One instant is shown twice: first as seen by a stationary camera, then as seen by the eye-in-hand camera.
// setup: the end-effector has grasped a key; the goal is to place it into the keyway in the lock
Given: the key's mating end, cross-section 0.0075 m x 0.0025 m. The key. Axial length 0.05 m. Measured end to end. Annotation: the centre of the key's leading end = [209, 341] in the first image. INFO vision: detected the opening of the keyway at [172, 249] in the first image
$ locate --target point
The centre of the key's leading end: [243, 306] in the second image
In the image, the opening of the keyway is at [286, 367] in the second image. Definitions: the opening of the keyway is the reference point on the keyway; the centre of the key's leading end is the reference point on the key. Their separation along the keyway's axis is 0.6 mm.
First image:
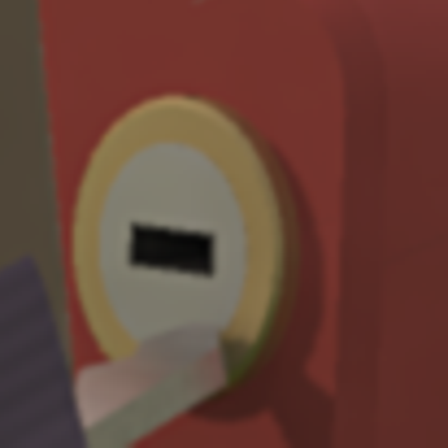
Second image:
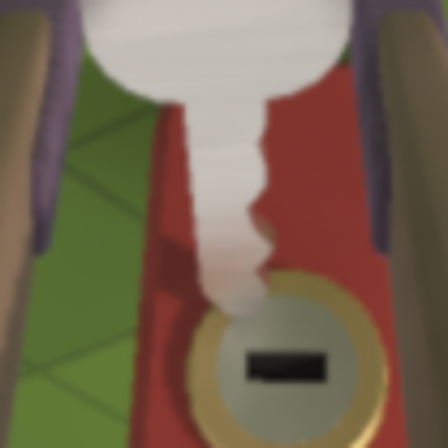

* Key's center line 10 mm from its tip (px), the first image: [102, 407]
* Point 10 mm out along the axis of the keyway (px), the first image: [54, 260]
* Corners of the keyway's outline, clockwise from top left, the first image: [130, 221], [216, 233], [214, 278], [129, 265]
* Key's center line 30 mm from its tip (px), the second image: [220, 41]
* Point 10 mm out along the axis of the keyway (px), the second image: [285, 313]
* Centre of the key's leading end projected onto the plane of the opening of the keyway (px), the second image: [243, 309]
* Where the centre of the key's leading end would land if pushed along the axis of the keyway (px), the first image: [216, 340]
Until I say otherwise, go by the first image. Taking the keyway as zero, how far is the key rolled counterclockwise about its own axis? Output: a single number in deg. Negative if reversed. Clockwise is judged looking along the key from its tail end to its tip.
+1.5
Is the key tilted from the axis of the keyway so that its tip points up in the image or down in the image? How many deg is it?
Up, 19.4°
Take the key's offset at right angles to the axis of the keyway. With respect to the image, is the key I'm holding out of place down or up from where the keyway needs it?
down
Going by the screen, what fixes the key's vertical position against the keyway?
Bring it higher
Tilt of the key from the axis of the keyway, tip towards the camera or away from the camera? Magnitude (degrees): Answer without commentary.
Away, 0.1°
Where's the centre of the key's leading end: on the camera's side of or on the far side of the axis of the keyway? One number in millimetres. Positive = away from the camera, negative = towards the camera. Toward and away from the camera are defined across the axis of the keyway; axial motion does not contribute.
-3
